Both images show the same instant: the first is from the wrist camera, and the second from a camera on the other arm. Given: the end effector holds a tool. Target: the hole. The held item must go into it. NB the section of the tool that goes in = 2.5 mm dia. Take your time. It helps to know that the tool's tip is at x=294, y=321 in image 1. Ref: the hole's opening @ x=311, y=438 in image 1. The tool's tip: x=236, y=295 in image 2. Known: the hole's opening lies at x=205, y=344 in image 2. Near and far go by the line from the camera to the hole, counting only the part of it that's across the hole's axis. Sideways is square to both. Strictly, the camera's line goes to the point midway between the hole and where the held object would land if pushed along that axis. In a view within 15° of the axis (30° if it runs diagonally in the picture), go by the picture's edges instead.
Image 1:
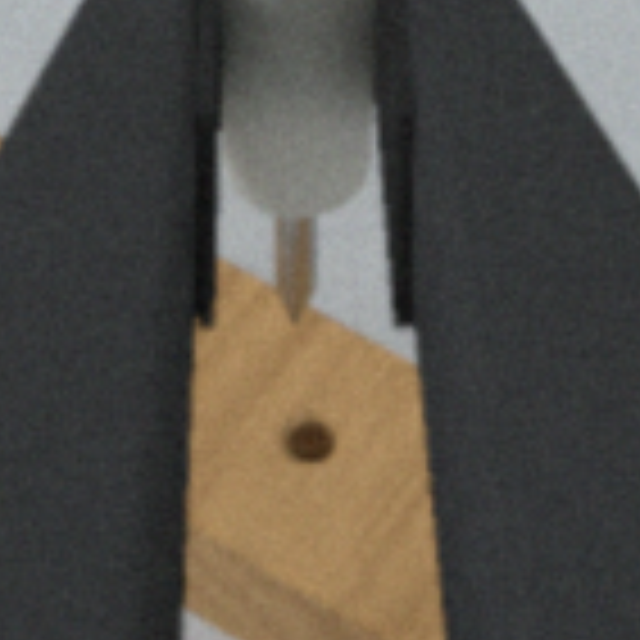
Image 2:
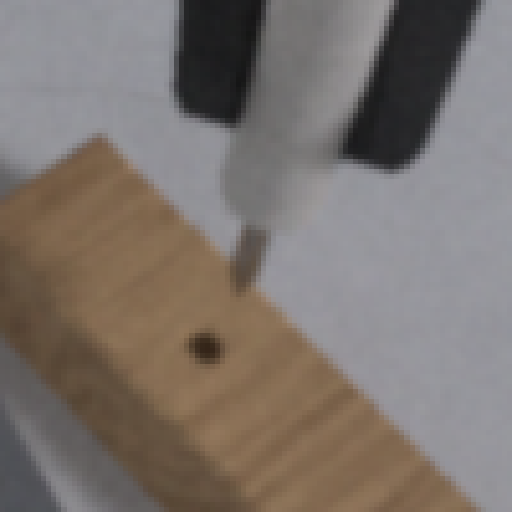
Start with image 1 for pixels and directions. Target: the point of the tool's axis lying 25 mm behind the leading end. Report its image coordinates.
x=298, y=55
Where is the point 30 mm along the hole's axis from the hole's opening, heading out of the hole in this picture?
x=286, y=139
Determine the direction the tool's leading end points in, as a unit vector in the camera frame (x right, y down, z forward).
[0.00, 0.70, 0.72]
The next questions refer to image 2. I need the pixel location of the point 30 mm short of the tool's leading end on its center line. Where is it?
x=303, y=90
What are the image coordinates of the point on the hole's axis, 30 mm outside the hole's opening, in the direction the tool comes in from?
x=288, y=155
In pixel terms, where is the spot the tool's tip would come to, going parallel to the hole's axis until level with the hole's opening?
x=208, y=358
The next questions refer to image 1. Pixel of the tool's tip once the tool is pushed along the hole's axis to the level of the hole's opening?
x=303, y=420
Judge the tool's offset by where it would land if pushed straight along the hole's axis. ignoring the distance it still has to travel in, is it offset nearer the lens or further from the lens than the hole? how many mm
further from the lens, 1 mm
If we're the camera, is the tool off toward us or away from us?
away from us
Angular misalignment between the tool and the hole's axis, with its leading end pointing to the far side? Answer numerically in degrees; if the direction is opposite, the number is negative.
0.0
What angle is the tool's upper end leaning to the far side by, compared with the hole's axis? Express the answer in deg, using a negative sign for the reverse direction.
0.0
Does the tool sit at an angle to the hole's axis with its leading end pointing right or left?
Left
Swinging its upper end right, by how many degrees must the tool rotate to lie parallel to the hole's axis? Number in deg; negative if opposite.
-3.2
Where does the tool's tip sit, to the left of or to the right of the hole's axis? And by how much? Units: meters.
0.000 m
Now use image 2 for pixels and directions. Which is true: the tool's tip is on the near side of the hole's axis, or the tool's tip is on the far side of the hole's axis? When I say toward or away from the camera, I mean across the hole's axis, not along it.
Near side
